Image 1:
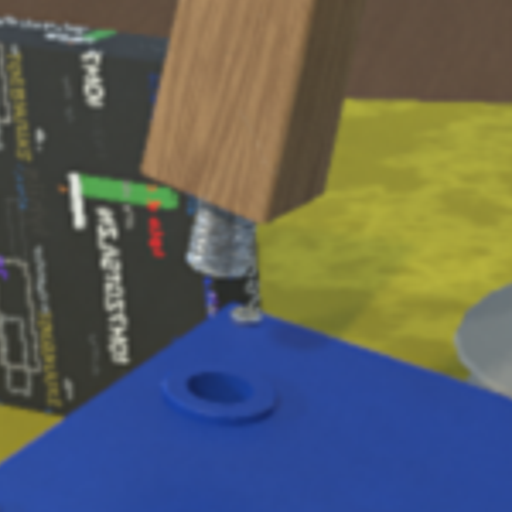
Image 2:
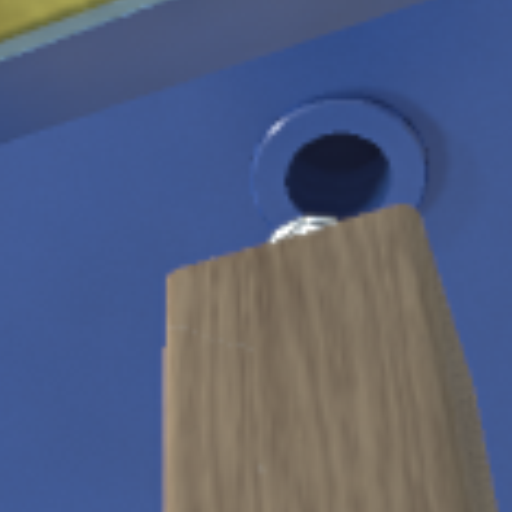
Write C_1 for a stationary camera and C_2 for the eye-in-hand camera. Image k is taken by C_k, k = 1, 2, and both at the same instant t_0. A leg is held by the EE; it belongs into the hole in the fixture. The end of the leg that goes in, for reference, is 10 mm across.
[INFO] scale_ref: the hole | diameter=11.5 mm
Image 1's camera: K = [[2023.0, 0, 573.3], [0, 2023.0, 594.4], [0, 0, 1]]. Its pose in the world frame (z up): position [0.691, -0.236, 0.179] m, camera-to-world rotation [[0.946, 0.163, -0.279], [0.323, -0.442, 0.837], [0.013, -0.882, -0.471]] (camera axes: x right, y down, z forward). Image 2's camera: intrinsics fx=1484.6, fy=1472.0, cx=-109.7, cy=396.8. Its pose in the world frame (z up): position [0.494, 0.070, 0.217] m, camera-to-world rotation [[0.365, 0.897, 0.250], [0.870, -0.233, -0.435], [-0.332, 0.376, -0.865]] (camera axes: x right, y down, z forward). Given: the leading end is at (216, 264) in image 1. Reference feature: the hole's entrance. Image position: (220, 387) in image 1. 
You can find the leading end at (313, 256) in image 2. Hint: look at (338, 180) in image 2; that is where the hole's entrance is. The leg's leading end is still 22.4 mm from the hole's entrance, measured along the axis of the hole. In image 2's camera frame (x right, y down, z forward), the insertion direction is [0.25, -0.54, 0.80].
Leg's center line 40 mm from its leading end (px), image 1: (268, 29)
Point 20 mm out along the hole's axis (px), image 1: (233, 280)
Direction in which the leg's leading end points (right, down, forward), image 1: [-0.29, 0.83, 0.49]
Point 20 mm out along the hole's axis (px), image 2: (335, 263)
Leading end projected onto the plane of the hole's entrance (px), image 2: (318, 163)
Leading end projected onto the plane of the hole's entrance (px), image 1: (202, 386)

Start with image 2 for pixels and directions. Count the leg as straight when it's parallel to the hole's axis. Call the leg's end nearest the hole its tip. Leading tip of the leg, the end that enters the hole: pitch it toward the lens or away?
Away

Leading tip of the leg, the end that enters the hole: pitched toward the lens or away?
Toward the lens

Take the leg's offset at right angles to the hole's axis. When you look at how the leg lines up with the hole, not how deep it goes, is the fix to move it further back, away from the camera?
Yes

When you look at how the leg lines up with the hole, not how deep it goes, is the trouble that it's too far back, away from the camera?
No

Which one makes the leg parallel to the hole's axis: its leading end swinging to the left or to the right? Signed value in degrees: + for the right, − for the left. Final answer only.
4.2

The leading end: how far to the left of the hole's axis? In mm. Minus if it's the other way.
2

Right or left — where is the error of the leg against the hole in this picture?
Left
